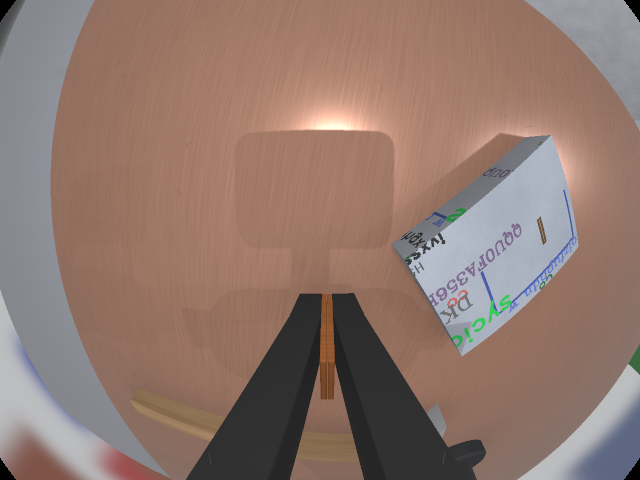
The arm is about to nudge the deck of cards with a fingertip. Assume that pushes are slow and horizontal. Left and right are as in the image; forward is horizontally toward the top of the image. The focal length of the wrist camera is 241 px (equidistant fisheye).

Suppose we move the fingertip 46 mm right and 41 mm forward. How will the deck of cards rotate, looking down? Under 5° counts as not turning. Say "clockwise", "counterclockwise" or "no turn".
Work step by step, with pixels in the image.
The push goes from (327, 312) to (442, 220).
In the image, it goes mostly right.
The center of mass is at (506, 245). Projected to the push's height, it's at (510, 247).
The push's line passes above the center of mass.
Pushing right, above the center of mass, turns it clockwise.
Answer: clockwise
